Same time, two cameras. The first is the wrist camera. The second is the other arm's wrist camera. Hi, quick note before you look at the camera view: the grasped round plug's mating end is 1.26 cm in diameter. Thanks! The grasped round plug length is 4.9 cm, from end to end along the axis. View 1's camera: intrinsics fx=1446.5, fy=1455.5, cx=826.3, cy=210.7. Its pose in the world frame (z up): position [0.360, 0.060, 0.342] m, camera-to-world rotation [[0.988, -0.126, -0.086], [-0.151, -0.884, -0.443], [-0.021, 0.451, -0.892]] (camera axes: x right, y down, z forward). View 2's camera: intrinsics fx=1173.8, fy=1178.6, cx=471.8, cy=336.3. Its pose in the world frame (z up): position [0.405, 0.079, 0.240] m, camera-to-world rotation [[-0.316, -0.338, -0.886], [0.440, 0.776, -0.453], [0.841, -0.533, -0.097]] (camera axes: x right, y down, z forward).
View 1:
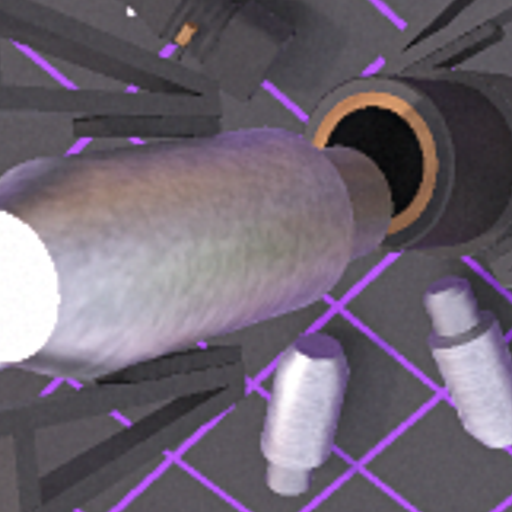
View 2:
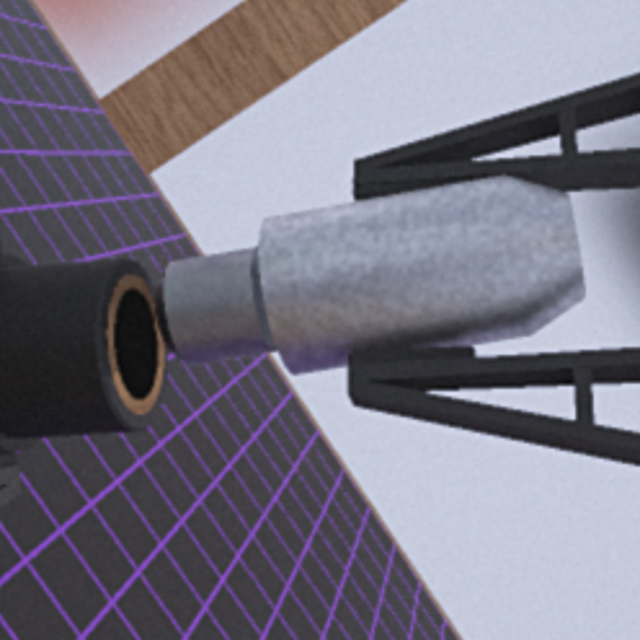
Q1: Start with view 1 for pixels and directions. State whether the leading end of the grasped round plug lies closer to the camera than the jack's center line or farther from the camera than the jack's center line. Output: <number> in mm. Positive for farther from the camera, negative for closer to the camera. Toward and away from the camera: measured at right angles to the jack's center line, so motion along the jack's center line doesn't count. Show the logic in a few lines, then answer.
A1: View 1: tip at (351, 200), jack at (373, 164)
View 2: tip at (167, 316), jack at (136, 344)
Let g be the gap along the axis, d the offset away from view 1's camera, and s the offset downward in view 1
s ≈ 4.0 mm
In view 1 it looks 2.4 mm out along the axis: 0.55 g + 0.84 d - 0.02 s = 2.4
In view 2 it looks 3.8 mm out along the axis: 0.92 g + 0.34 d + 0.18 s = 3.8
Solving: g = 3.0 mm, d = 1.0 mm
So: 1.0

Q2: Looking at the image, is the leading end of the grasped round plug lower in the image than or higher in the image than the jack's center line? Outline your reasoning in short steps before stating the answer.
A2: Tip at (351, 200), jack at (373, 164)
Gap along the axis ≈ 3.0 mm
Pushed straight in, it lands at (366, 199)
Its miss has a component of 35.2 px down in the image
Scale that way ≈ 8.85 px/mm
Offset = 35.2 / 8.85 = 4.0 mm
So: Lower

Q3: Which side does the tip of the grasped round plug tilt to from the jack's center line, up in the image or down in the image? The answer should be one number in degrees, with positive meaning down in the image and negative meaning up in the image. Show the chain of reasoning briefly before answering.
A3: Tip at (351, 200)
30 mm back along its center line: (164, 245)
If it were straight, that would be at (160, 210)
The difference has a component of 35.0 px down in the image
At about 10.93 px/mm, that's 35.0 / 10.93 = 3.2 mm
Its tail end leans asin(3.2 / 30) = 6° that way, so its tip points up in the image
So: -6

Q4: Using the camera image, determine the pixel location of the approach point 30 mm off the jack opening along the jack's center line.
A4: (189, 166)

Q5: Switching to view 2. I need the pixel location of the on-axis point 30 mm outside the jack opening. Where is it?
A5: (388, 326)

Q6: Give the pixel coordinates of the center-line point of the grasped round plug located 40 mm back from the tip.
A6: (498, 259)

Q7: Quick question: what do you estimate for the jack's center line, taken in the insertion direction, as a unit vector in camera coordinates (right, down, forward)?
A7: [-0.99, 0.07, 0.11]

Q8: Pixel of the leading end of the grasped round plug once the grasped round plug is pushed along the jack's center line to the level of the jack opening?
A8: (144, 318)

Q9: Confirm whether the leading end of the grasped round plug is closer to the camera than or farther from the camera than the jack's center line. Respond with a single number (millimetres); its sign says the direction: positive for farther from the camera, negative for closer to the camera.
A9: 2.8

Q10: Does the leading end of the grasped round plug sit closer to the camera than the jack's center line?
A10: No
